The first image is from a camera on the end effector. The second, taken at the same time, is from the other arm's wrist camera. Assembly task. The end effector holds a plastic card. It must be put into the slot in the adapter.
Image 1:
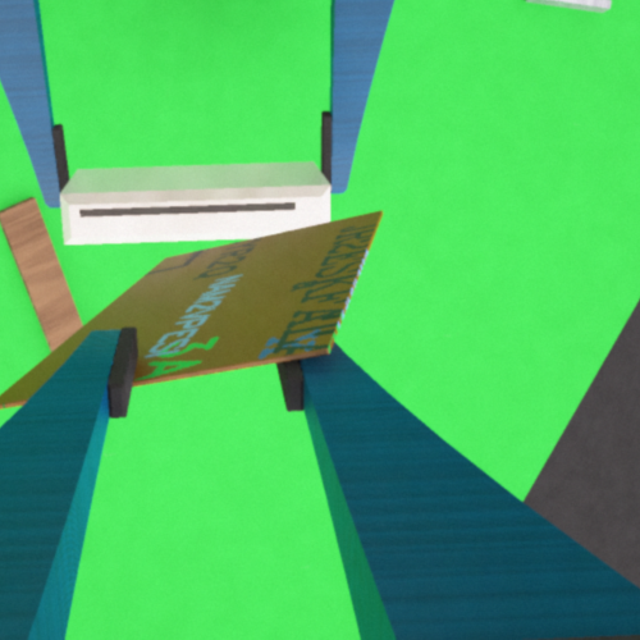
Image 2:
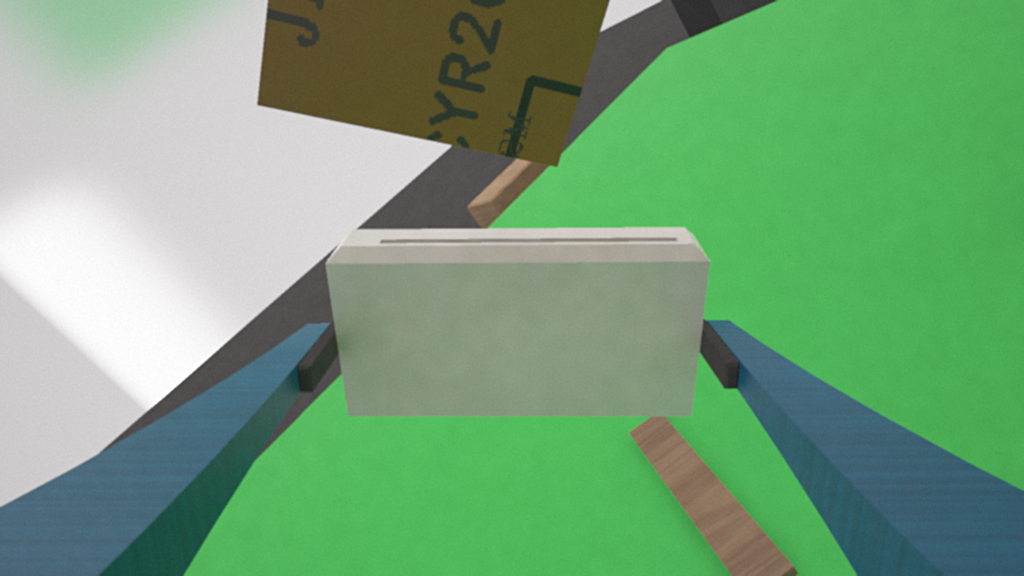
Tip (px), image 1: (269,236)
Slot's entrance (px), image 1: (187,209)
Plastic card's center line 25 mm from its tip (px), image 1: (245,265)
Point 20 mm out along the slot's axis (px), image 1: (186,229)
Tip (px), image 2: (417,138)
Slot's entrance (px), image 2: (528,240)
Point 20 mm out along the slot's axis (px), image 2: (527,132)
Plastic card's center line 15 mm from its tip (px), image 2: (436,52)
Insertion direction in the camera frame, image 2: [0.02, 0.90, 0.43]
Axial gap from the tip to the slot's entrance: 18.6 mm
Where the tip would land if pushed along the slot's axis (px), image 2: (425,235)
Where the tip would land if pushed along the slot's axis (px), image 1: (264,217)

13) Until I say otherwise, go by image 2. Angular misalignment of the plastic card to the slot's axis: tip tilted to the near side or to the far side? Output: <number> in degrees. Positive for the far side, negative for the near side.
3

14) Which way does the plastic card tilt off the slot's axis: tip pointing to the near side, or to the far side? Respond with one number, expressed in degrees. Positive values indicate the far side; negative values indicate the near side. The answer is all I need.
3

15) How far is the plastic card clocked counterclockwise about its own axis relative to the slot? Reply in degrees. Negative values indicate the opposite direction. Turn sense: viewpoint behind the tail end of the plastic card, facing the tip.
15

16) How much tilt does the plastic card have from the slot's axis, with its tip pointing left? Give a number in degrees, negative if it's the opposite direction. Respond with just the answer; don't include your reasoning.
16

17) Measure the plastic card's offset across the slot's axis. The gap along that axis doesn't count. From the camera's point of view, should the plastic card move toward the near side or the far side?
Toward the near side.

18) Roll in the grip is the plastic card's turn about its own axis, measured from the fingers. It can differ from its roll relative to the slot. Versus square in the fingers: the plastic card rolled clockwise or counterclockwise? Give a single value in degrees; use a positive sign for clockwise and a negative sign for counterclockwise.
-14

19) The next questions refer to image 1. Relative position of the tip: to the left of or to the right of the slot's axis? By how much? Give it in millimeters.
19.6 mm right

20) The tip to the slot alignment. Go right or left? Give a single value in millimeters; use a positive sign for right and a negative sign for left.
-19.6
